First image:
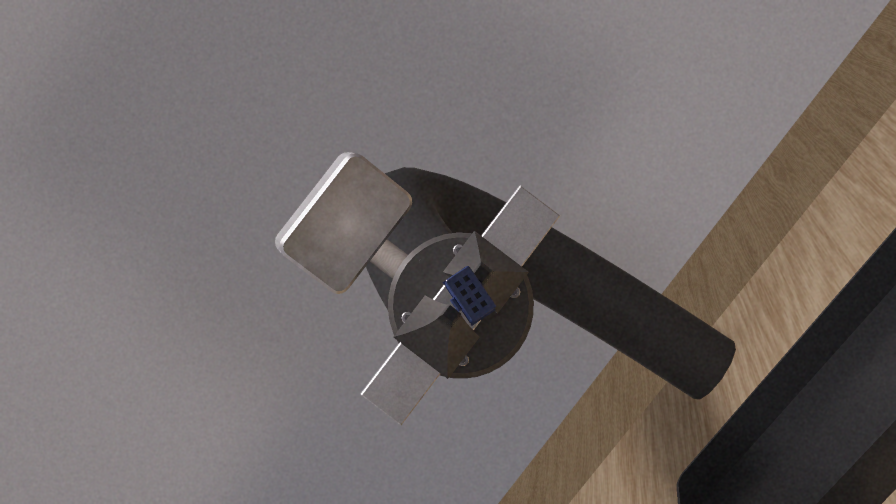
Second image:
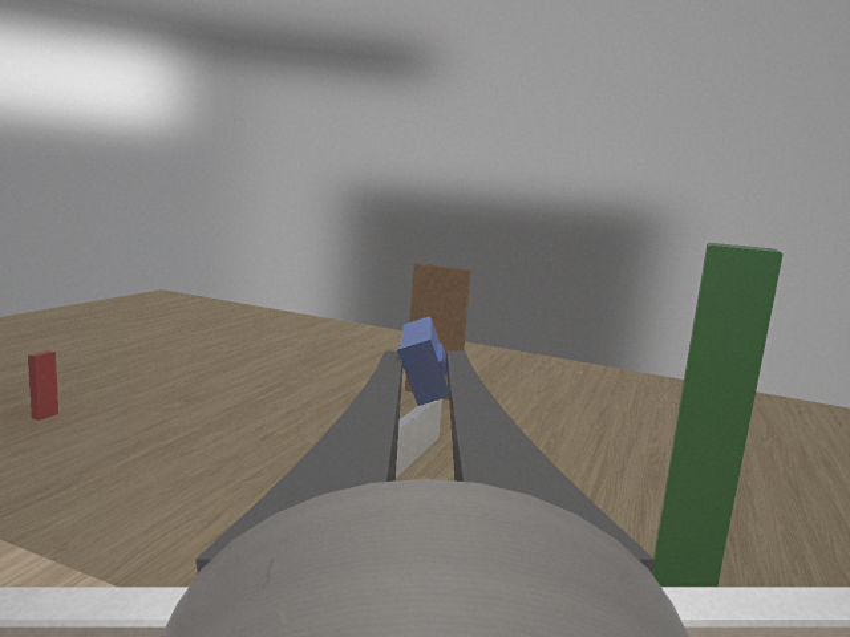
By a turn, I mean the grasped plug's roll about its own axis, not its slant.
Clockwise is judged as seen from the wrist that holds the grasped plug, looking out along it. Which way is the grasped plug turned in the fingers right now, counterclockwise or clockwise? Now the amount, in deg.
19° counterclockwise
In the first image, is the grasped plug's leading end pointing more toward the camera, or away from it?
toward
